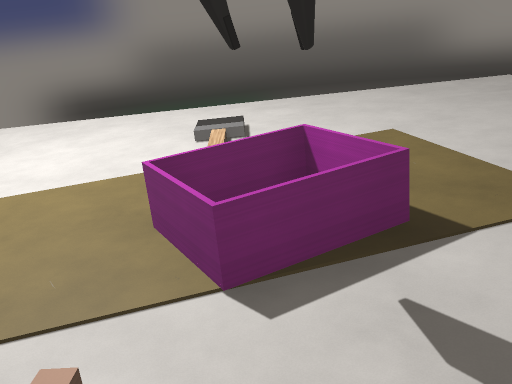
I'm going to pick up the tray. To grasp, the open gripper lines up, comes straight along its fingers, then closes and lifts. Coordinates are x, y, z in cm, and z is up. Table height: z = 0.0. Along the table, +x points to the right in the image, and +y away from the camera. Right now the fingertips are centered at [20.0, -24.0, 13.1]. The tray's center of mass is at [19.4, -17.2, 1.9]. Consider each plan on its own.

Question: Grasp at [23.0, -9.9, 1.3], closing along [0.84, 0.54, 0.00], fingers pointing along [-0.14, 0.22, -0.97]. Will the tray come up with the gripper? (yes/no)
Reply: yes

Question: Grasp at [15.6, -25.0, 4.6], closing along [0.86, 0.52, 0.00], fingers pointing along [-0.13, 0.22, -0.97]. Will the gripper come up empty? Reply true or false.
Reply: false

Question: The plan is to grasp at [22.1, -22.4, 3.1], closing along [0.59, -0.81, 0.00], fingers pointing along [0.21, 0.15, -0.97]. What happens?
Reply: It's held firmly, and lifts cleanly.
